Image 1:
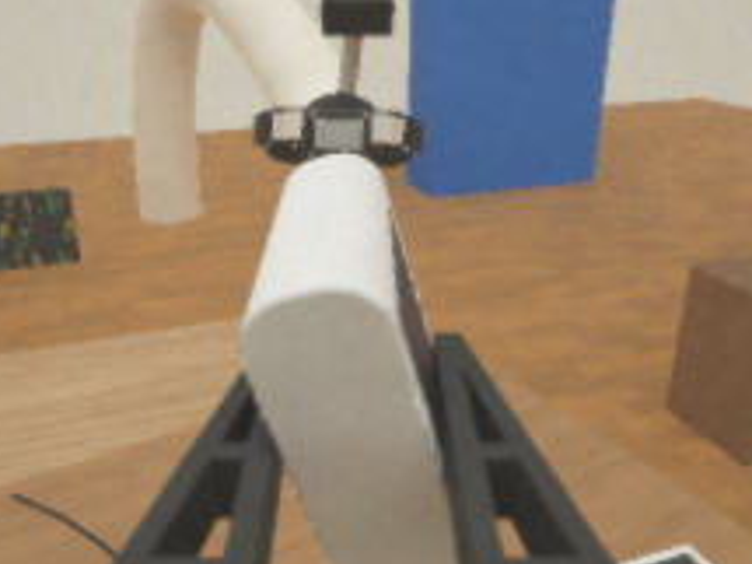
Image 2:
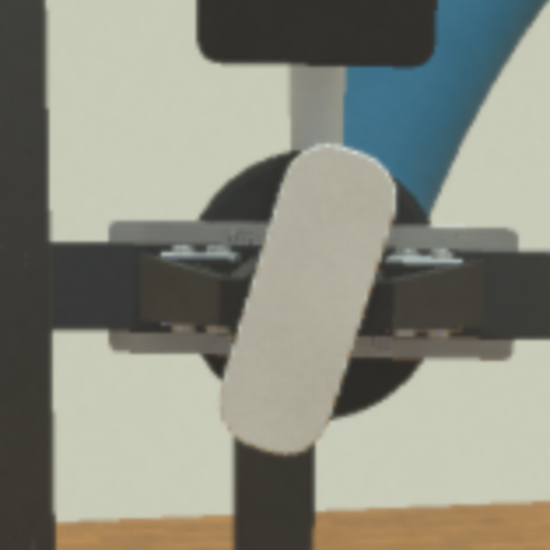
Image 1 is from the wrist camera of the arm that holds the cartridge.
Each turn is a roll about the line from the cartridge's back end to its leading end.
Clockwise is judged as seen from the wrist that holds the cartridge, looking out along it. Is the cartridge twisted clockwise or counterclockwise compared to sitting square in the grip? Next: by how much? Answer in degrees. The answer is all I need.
Counterclockwise, 17 deg

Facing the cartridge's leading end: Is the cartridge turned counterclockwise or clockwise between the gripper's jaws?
Clockwise

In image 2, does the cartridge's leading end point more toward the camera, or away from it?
Toward

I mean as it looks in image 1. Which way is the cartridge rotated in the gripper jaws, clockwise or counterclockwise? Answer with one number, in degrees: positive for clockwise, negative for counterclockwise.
-17

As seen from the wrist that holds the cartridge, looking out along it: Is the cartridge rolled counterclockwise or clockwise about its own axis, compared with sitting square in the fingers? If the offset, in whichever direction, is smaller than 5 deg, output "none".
Counterclockwise
